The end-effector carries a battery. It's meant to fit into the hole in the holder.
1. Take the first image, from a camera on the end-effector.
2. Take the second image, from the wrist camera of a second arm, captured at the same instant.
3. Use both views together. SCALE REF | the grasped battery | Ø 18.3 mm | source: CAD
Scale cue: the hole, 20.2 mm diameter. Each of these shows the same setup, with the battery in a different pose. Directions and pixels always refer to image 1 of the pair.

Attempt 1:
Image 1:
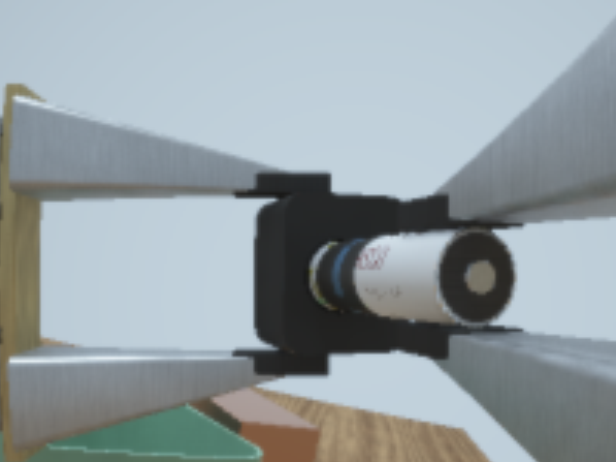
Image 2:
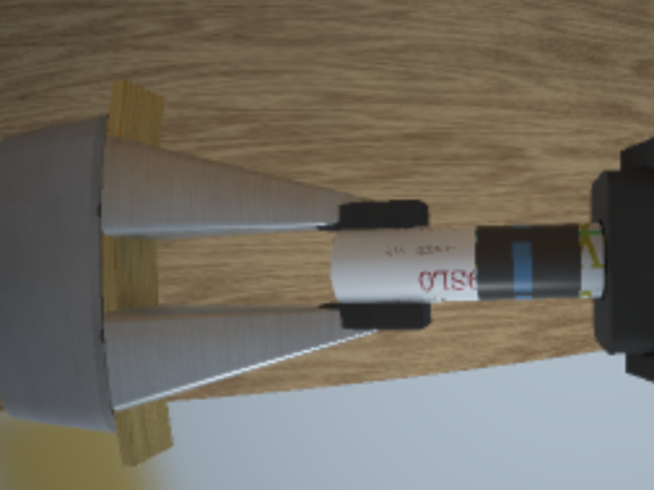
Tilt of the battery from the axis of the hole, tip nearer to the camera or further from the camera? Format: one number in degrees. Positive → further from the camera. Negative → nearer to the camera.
0

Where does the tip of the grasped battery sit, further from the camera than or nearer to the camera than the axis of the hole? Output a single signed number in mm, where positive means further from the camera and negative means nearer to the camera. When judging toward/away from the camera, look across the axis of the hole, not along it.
0.0
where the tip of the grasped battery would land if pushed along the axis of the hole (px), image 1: (340, 276)
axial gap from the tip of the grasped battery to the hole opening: 0.2 mm

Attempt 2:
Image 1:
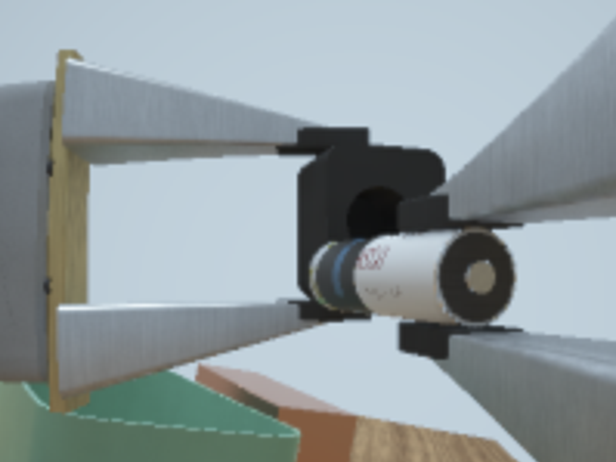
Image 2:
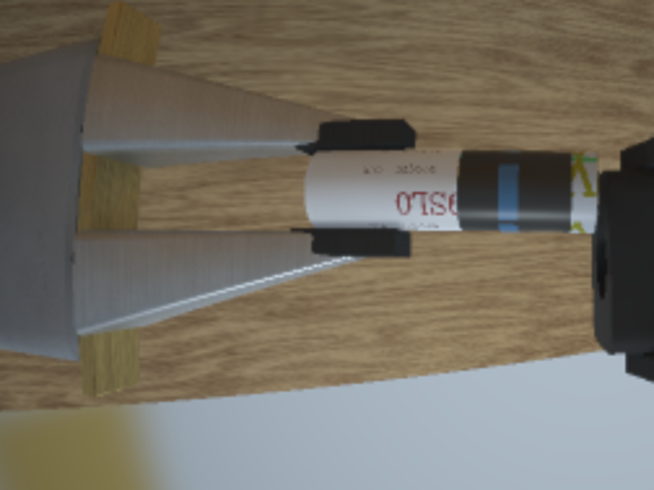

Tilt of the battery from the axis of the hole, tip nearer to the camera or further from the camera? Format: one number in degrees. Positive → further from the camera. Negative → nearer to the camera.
-2

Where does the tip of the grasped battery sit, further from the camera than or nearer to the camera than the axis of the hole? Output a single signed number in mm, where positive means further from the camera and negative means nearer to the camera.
-15.9
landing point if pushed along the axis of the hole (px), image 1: (337, 276)
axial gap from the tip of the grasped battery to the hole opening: 2.5 mm

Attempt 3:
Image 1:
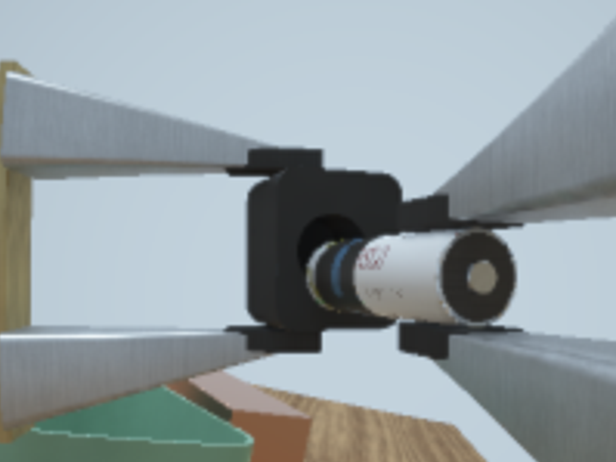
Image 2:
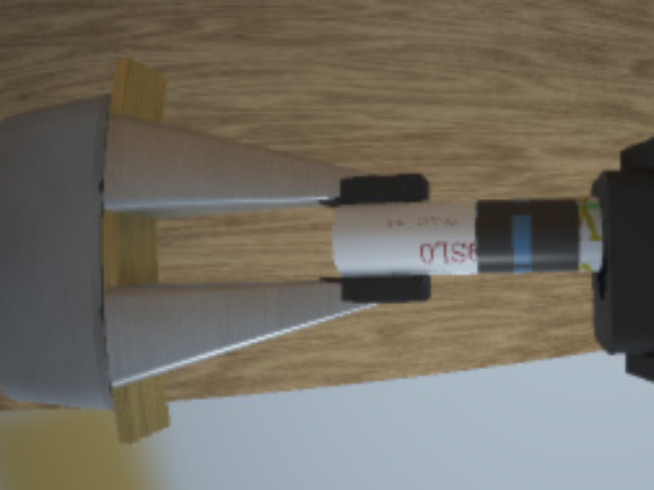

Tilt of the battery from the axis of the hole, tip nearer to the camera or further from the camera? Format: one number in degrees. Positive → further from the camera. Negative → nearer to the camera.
0

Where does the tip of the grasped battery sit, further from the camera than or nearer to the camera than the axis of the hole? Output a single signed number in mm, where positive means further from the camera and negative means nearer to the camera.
1.3
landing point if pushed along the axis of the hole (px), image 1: (338, 276)
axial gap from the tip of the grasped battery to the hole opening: 0.2 mm
